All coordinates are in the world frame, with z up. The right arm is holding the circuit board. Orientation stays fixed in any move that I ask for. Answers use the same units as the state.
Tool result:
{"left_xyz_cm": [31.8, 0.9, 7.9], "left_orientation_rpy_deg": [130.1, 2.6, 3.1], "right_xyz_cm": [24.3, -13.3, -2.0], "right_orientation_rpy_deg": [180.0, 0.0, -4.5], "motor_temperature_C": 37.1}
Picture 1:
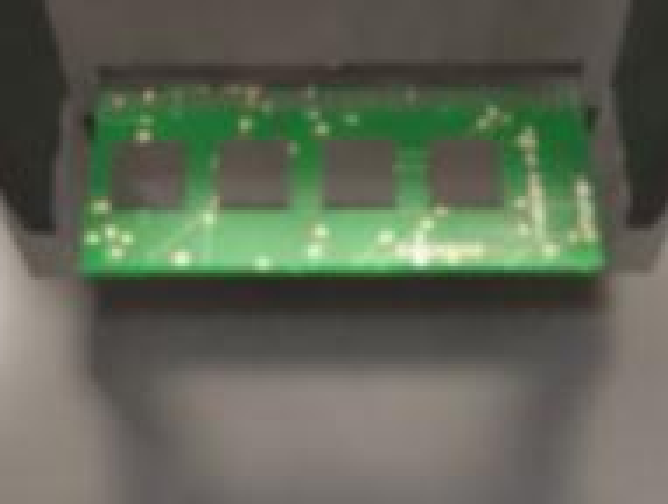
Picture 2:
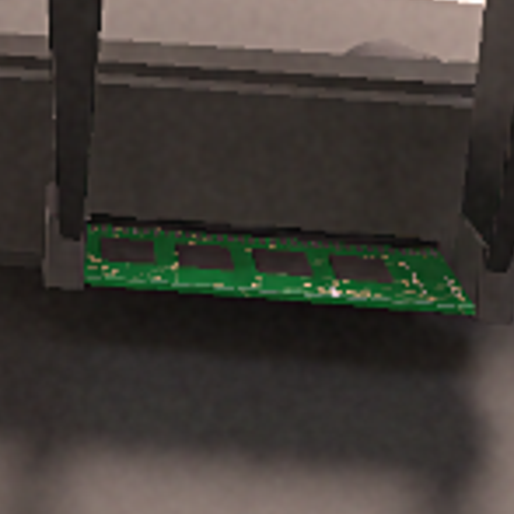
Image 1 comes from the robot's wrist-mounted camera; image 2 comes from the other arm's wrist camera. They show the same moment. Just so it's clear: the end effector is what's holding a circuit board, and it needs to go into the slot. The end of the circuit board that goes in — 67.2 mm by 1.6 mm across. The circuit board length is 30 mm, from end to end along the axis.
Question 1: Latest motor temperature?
37.1 C
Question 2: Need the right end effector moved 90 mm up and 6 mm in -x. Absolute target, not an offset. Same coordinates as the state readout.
[23.7, -13.3, 7.0]
